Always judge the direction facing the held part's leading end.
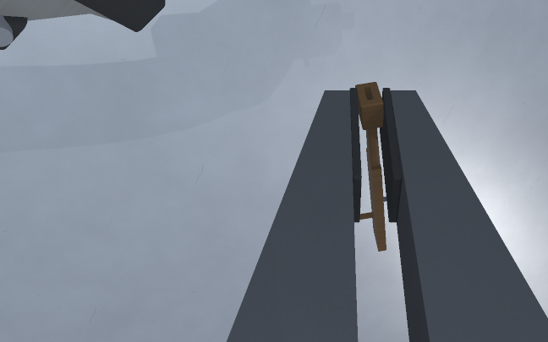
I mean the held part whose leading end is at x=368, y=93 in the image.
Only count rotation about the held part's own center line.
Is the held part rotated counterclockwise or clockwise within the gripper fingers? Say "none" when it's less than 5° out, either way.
Counterclockwise
